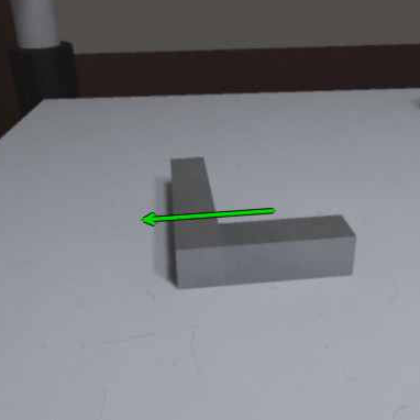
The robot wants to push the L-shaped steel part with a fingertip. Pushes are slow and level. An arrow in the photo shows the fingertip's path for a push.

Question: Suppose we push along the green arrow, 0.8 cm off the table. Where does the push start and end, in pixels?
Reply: From (272, 210) to (144, 219)

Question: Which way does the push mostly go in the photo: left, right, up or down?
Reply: left

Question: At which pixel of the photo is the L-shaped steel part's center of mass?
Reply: (222, 224)

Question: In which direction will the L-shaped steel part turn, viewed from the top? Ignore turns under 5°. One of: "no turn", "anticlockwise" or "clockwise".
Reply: anticlockwise
